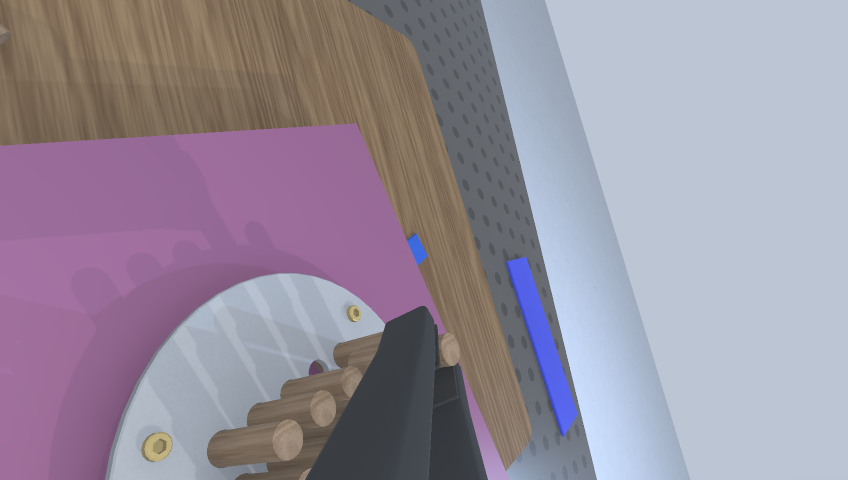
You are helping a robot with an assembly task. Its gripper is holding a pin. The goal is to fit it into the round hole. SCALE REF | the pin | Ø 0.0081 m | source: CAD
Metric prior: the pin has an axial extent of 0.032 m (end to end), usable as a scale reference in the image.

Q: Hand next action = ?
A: Tilt the pin's tail end 3° toward the top of the picture and 2° further from the camera, pivoting on its leading end. Then guide it straight in.

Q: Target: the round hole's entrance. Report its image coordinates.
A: (319, 373)

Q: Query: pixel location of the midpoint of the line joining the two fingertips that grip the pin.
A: (423, 348)

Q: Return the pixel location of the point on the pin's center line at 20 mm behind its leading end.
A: (412, 355)

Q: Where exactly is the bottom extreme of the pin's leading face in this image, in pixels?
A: (360, 378)

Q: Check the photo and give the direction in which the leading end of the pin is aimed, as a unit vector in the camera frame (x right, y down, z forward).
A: [-0.80, 0.26, 0.54]

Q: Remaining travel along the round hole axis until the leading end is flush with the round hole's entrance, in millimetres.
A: 16.2 mm

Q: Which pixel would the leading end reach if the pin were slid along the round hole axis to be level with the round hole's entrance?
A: (319, 373)

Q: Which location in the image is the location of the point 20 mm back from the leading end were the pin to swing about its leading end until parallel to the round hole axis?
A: (413, 351)
